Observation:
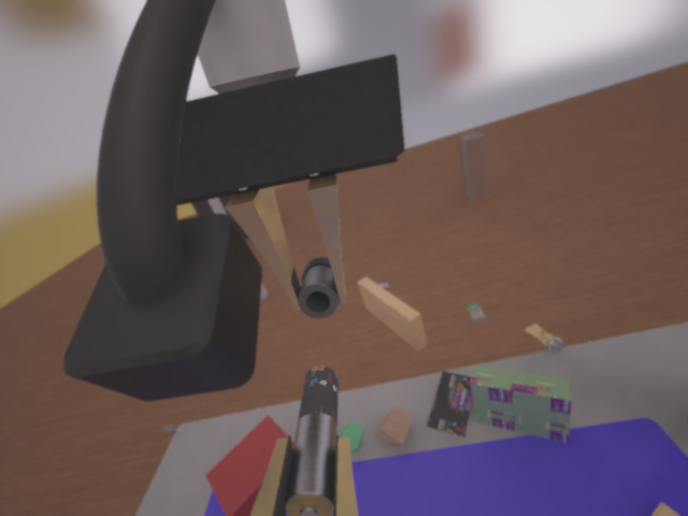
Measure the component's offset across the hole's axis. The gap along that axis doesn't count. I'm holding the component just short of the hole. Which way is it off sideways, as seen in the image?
Right.
